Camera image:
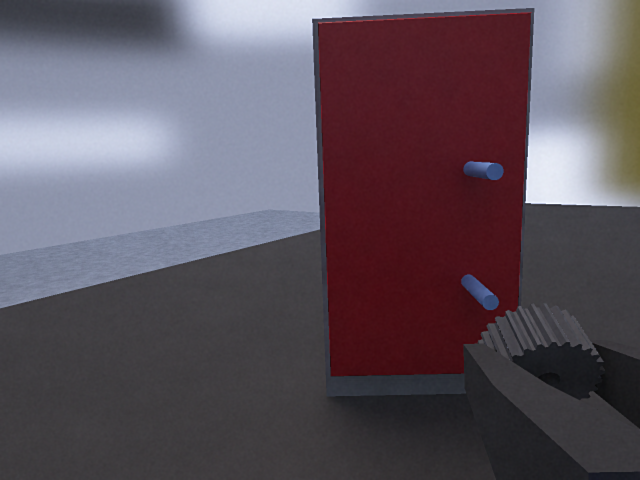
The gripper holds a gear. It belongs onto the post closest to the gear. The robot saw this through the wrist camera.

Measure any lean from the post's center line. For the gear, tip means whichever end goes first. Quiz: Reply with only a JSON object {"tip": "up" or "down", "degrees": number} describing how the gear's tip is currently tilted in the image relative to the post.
{"tip": "up", "degrees": 22}
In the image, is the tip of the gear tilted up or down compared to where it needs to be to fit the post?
up
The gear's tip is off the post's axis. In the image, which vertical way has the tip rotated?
Up
